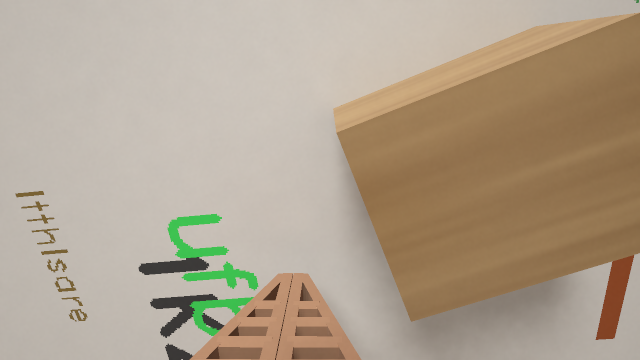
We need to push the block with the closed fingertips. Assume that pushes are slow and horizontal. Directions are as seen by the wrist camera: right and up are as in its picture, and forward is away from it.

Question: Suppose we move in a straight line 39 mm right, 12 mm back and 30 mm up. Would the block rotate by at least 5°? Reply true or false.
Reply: false

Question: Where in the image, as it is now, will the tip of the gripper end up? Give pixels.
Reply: [436, 183]

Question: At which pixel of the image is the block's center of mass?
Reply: [475, 168]
